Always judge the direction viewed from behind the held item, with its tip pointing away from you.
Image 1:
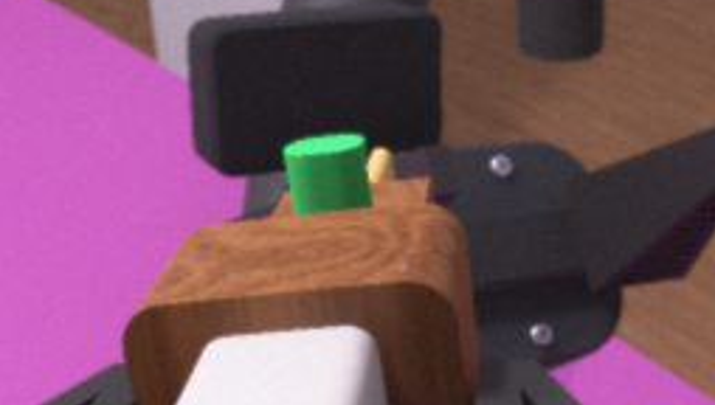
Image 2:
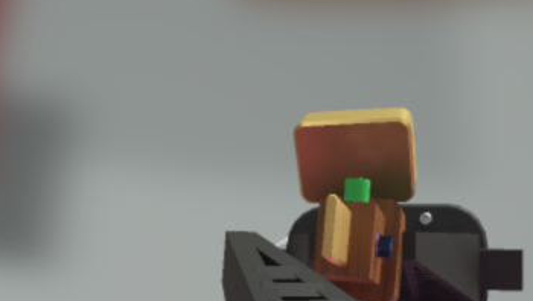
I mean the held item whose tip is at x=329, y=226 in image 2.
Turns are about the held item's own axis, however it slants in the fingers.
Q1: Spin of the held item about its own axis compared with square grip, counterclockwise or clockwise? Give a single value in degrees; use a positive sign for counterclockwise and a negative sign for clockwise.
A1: 5
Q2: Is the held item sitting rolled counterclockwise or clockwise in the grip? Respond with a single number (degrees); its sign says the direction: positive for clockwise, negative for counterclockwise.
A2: -5
